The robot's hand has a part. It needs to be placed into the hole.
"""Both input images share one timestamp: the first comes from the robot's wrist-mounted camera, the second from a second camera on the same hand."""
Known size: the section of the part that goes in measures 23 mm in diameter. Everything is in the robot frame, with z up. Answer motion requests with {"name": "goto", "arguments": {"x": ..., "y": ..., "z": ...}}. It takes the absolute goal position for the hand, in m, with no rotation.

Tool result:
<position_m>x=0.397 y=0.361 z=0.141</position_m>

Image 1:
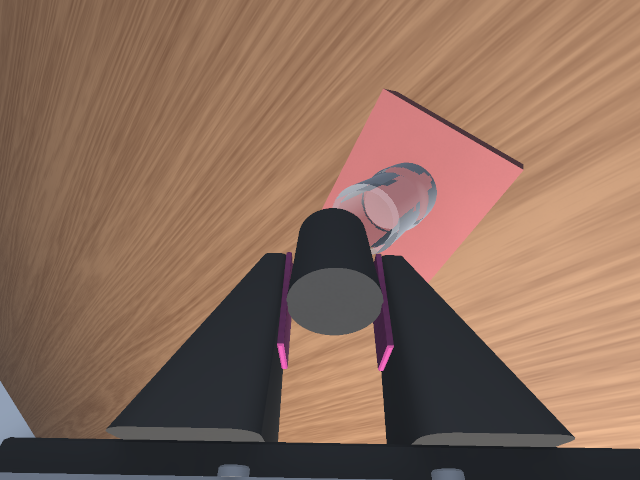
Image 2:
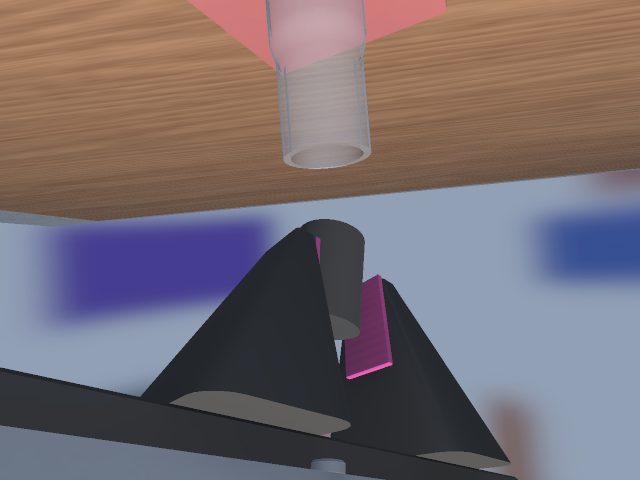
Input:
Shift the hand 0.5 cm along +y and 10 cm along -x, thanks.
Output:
{"name": "goto", "arguments": {"x": 0.297, "y": 0.366, "z": 0.141}}
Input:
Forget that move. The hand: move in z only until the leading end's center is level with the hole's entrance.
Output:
{"name": "goto", "arguments": {"x": 0.397, "y": 0.361, "z": 0.114}}
